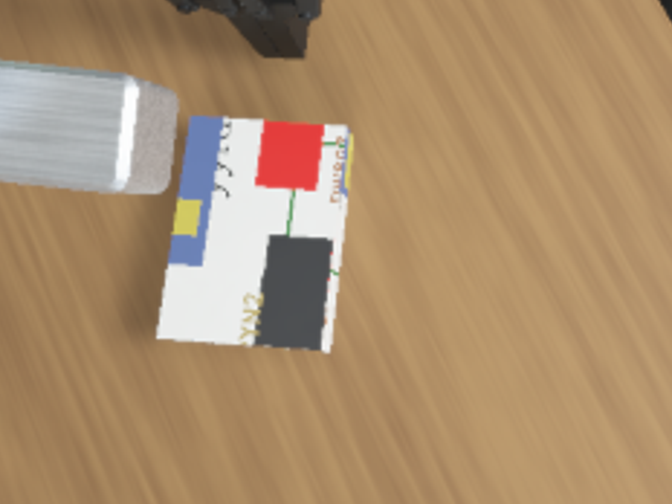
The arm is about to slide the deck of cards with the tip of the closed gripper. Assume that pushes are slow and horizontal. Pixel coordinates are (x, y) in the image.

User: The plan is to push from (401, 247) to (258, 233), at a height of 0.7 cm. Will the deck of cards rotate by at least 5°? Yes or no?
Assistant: No
